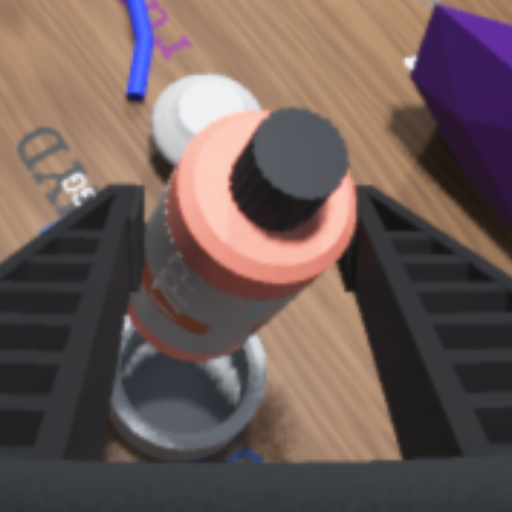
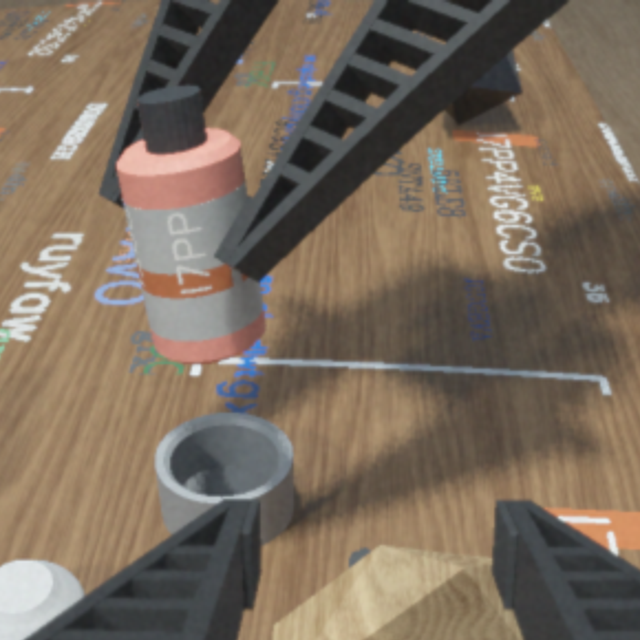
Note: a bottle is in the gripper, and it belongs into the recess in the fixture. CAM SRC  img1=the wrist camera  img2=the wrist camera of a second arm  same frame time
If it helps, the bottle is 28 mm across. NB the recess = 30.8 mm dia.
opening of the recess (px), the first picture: (185, 369)
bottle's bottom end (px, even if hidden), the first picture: (190, 294)
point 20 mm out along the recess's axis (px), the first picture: (194, 347)
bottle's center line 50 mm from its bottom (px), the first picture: (272, 189)
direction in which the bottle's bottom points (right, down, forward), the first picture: [-0.27, 0.38, 0.88]
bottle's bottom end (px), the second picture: (211, 339)
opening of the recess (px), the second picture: (223, 455)
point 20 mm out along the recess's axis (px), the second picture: (219, 398)
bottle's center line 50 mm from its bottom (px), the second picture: (177, 147)
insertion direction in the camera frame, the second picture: [-0.04, 0.71, 0.71]
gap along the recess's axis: 4.24 cm
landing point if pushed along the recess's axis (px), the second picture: (220, 468)
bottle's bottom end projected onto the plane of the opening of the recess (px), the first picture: (173, 349)
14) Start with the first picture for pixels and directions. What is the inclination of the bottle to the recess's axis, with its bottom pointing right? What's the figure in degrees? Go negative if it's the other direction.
-8
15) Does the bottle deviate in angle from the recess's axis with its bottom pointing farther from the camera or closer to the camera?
closer
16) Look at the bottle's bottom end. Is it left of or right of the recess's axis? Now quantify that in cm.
left, 0.43 cm
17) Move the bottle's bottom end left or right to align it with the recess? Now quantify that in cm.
right, 0.43 cm
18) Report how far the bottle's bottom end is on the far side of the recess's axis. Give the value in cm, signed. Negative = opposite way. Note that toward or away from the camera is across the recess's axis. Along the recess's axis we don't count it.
0.35
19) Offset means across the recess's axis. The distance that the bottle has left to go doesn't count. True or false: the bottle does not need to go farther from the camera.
True
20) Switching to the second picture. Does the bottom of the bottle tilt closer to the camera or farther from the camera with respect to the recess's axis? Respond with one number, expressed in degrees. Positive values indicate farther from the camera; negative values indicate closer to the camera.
-6
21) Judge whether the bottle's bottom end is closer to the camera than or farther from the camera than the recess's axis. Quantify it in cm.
closer, 0.54 cm
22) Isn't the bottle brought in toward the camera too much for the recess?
Yes
